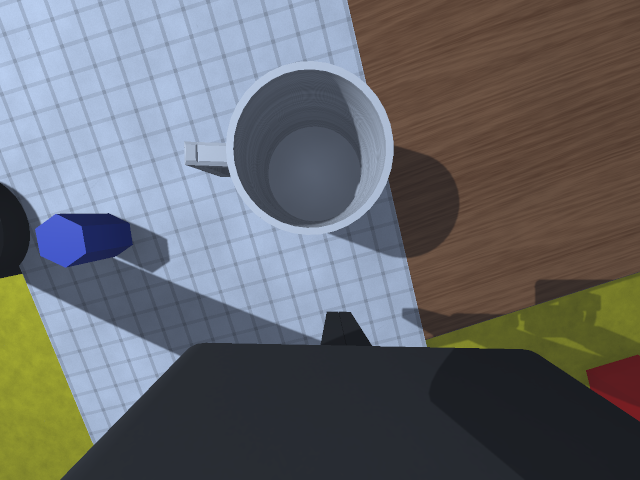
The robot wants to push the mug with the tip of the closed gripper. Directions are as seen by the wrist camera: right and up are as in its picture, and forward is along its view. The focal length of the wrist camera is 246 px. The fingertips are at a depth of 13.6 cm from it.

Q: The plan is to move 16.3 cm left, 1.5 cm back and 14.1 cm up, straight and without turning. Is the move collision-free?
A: Yes

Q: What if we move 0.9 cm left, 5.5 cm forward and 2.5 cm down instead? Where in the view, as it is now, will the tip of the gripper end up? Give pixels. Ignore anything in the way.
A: (321, 327)

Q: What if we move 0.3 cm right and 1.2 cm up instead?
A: (344, 296)
